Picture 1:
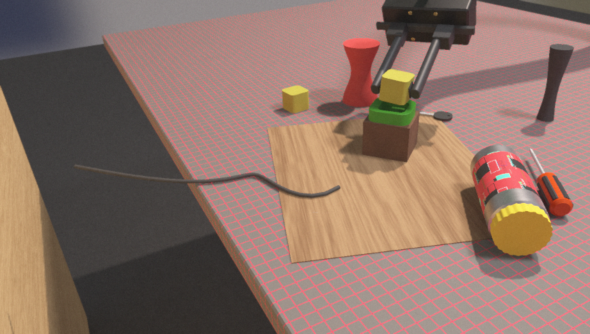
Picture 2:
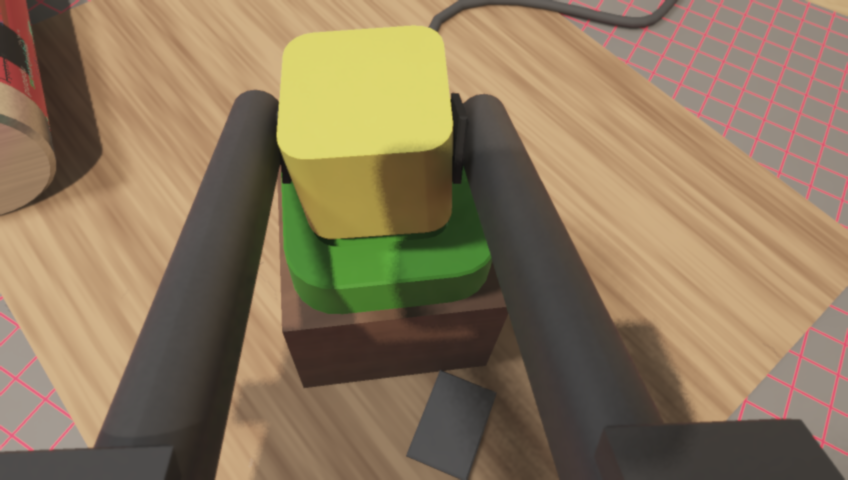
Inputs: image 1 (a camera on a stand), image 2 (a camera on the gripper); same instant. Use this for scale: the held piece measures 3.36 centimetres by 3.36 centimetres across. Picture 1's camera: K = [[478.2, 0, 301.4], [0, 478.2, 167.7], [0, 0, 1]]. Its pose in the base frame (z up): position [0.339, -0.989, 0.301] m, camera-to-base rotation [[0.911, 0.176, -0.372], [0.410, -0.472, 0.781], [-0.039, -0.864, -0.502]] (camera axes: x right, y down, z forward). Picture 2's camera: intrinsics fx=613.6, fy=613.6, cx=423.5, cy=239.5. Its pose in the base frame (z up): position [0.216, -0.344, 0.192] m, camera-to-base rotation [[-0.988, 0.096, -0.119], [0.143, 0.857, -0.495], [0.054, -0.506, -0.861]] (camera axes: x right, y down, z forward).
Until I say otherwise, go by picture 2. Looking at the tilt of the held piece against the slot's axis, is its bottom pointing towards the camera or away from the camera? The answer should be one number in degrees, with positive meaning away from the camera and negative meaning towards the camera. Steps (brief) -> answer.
If it were straight, the held piece would be seen about 36° from end-on
It's seen about 36° from end-on
Its back end leans 36 - 36 = 0°
So: 0
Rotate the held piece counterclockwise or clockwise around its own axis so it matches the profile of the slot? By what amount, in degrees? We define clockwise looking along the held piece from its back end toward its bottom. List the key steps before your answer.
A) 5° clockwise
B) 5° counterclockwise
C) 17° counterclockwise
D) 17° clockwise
Across its bottom, its midline runs from [309, 180] to [448, 170]
Matched to the slot, that would run from [309, 184] to [447, 165]
So it's rolled about 5° clockwise
So: B
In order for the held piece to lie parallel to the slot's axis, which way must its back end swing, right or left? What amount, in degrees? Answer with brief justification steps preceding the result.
Bottom at [378, 175]
20 mm back along its center line: [369, 120]
If it were straight, that would be at [377, 119]
The difference has a component of 8.4 px left
At about 4.69 px/mm, that's 8.4 / 4.69 = 1.8 mm
Its back end leans asin(1.8 / 20) = 5° that way, so its bottom points right
So: 5° right
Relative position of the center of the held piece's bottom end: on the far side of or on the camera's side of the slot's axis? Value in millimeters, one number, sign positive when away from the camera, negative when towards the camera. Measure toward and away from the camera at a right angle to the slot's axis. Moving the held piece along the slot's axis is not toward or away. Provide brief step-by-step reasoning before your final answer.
Picture 2: bottom at [378, 175], slot at [377, 185]
Picture 1: bottom at [394, 98], slot at [393, 106]
Let g be the gap along the axis, d the offset away from picture 2's camera, and s the offset to the right in picture 2
s ≈ 0.4 mm
In picture 2 it looks 2.4 mm out along the axis: 0.58 g + 0.81 d = 2.4
In picture 1 it looks 10.1 mm out along the axis: 0.92 g - 0.37 d + 0.12 s = 10.1
Solving: g = 9.4 mm, d = -3.8 mm
So: -3.8
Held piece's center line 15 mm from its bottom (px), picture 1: [396, 86]
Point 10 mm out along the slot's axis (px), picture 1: [394, 98]
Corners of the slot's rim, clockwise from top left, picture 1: [384, 99], [410, 102], [403, 113], [376, 109]
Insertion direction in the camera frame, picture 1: [0.04, 0.86, 0.50]
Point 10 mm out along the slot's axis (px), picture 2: [376, 161]
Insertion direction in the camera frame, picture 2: [-0.05, 0.51, 0.86]
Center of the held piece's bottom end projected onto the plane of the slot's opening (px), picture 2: [379, 197]
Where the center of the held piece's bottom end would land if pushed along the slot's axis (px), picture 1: [394, 105]
